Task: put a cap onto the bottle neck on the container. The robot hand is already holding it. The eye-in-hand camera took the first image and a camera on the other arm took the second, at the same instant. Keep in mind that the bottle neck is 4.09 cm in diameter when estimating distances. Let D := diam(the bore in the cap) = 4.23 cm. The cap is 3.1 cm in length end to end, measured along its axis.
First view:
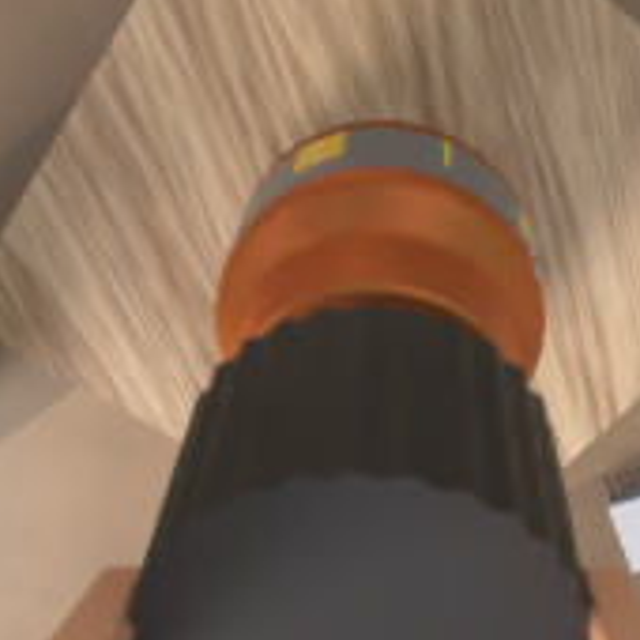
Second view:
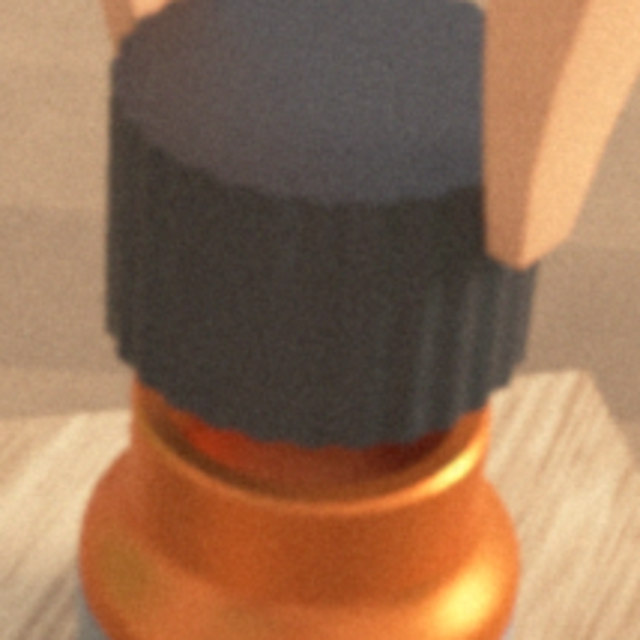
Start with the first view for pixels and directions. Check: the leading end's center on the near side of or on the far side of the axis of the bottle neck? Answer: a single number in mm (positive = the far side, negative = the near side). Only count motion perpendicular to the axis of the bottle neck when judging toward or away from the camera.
-0.5
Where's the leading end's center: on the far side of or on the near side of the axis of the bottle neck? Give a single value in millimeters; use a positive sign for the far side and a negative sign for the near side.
-0.5
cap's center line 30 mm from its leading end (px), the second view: (334, 82)
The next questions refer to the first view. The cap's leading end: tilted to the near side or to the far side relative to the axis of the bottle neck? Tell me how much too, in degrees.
0 degrees
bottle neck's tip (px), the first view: (375, 416)
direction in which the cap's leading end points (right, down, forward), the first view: [0.00, -0.55, 0.83]
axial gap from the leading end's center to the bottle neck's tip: 10.9 mm
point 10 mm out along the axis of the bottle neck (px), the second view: (317, 319)
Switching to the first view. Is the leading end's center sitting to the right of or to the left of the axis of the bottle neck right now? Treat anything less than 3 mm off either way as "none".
none
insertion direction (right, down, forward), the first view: [0.00, -0.55, 0.83]
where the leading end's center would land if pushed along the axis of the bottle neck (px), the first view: (374, 413)
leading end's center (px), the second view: (315, 315)
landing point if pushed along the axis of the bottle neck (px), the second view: (309, 393)
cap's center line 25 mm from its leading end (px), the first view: (363, 610)
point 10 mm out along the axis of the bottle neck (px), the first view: (372, 462)
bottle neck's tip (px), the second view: (311, 390)
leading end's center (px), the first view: (371, 463)
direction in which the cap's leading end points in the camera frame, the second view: [-0.02, 0.82, 0.57]
